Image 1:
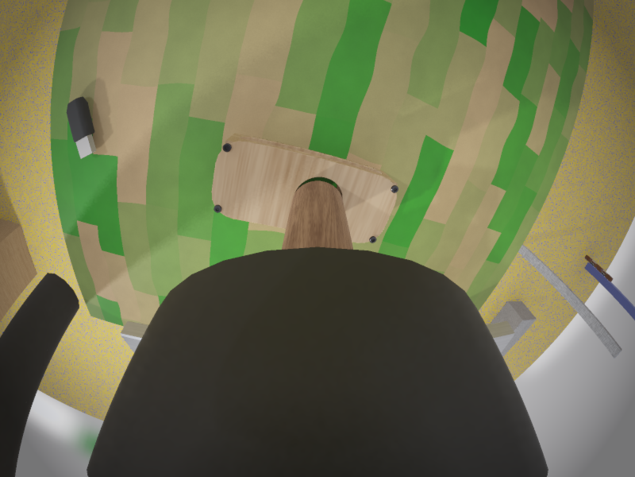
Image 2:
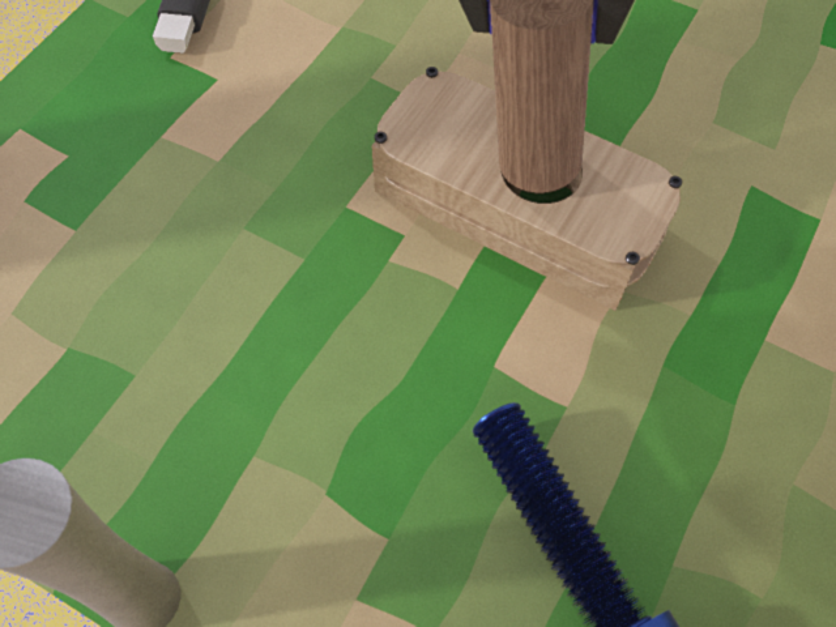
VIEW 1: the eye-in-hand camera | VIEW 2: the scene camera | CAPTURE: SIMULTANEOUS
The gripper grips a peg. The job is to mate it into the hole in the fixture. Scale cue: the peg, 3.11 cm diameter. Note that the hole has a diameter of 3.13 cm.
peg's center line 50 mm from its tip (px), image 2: (541, 59)
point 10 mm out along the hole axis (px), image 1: (320, 207)
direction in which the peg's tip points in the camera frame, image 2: [0.11, 0.49, 0.87]
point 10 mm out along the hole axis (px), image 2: (545, 153)
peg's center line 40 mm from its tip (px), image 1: (317, 240)
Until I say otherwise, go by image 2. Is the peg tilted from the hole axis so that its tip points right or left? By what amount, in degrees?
right, 7°
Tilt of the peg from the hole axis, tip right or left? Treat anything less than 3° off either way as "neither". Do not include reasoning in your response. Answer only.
right
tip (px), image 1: (317, 205)
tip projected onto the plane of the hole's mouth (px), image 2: (538, 170)
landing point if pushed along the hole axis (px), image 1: (316, 201)
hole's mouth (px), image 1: (318, 200)
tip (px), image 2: (540, 159)
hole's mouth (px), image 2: (541, 170)
